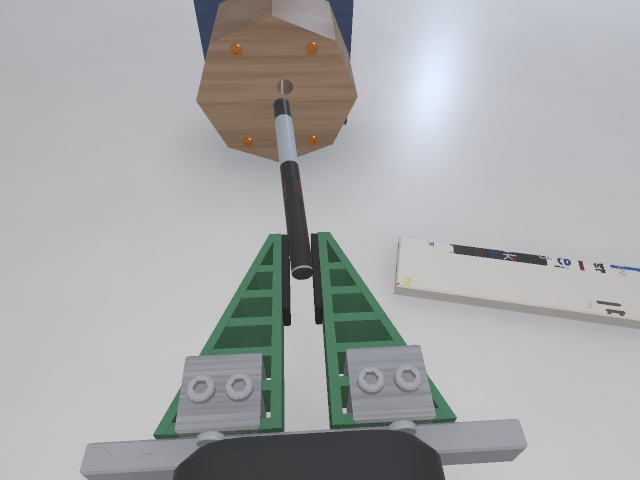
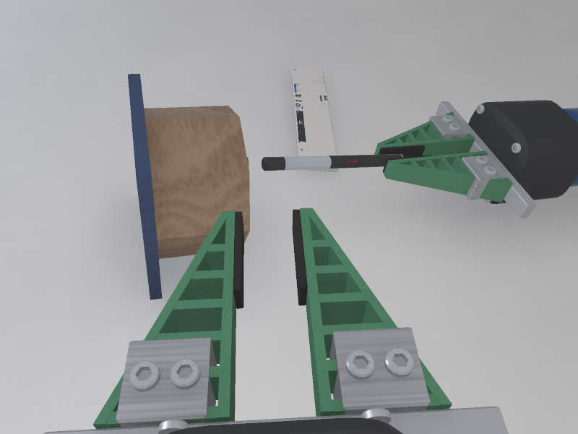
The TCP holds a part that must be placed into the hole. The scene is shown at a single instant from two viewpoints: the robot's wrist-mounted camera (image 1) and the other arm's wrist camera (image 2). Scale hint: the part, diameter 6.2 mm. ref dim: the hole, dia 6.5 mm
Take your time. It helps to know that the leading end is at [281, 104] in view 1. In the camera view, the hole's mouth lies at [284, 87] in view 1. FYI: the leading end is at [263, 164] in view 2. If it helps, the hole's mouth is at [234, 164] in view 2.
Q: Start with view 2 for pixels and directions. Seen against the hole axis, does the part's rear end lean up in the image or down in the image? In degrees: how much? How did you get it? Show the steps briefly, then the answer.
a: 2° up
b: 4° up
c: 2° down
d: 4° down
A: Leading end at [263, 164]
50 mm back along its center line: [358, 161]
If it were straight, that would be at [364, 157]
The difference has a component of 3.6 px down in the image
At about 2.07 px/mm, that's 3.6 / 2.07 = 1.7 mm
Its rear end leans asin(1.7 / 50) = 2° that way, so its leading end points up in the image
Answer: c
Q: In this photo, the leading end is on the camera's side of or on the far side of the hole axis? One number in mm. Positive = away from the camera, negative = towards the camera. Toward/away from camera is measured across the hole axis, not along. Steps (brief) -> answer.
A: View 2: leading end at [263, 164], hole at [234, 164]
View 1: leading end at [281, 104], hole at [284, 87]
Let g be the gap along the axis, d the offset away from view 2's camera, and s the offset downward in view 2
s ≈ 0.7 mm
In view 2 it looks 13.0 mm out along the axis: 0.98 g - 0.18 d = 13.0
In view 1 it looks -1.4 mm across the axis (right is positive): 0.79 d - 0.61 s = -1.4
Solving: g = 13.0 mm, d = -1.2 mm
Answer: -1.2
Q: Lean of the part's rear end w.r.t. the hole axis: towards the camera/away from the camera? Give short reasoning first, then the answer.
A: Leading end at [263, 164]
50 mm back along its center line: [358, 161]
If it were straight, that would be at [364, 157]
The difference has a component of 5.4 px away from the camera
At about 0.88 px/mm, that's 5.4 / 0.88 = 6.1 mm
Its rear end leans asin(6.1 / 50) = 7° that way, so its leading end points towards the camera
Answer: Away
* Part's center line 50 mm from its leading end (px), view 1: [294, 205]
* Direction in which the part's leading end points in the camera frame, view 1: [-0.13, -0.80, 0.58]
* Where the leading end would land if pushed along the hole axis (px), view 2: [235, 165]
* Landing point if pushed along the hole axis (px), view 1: [281, 86]
